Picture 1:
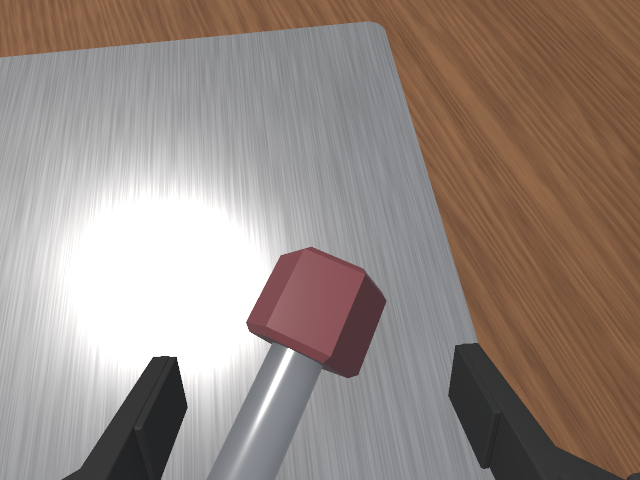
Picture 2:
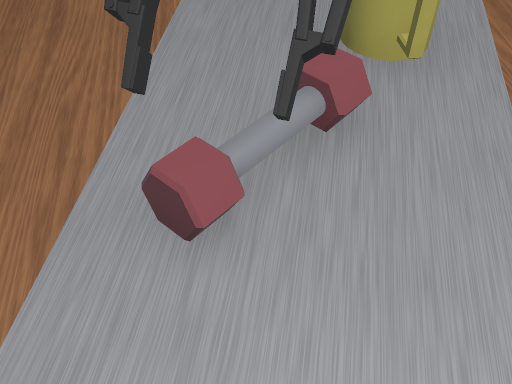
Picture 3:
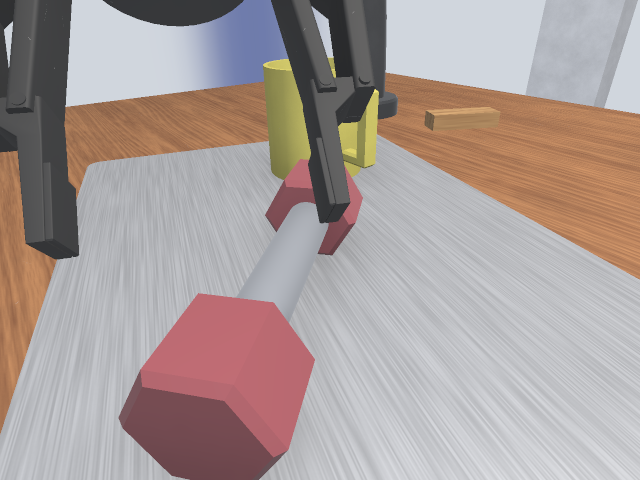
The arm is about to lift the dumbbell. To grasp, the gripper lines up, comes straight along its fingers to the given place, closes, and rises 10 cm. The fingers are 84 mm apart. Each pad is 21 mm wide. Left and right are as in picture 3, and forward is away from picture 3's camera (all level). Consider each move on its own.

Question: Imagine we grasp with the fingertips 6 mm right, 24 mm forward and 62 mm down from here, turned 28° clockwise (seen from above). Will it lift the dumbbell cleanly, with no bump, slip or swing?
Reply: No.

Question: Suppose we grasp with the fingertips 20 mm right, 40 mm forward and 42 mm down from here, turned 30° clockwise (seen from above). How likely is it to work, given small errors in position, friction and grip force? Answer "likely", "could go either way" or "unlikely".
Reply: likely

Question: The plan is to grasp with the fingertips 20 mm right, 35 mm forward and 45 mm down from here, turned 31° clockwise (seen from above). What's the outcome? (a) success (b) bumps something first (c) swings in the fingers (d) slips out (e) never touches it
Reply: a

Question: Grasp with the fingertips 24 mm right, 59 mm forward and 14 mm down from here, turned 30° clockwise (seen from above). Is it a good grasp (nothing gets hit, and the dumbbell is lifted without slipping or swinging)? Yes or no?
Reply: No

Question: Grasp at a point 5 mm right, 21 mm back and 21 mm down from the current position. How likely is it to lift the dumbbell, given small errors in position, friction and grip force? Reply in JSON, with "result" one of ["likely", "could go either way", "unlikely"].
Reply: {"result": "unlikely"}

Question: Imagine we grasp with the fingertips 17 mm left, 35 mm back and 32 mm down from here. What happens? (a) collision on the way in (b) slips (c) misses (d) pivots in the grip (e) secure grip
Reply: a

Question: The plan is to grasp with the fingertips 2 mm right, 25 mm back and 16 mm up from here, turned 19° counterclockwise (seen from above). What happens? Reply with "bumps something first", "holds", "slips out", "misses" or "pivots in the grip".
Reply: misses

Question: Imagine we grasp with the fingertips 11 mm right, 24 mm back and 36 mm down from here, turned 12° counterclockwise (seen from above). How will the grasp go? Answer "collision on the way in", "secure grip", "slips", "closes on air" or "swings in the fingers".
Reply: slips

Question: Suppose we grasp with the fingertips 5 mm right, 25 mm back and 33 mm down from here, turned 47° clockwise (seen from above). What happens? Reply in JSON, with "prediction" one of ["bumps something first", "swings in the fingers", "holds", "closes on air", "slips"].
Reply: {"prediction": "slips"}

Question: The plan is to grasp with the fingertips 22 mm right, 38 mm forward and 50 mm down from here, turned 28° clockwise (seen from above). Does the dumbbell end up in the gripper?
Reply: Yes
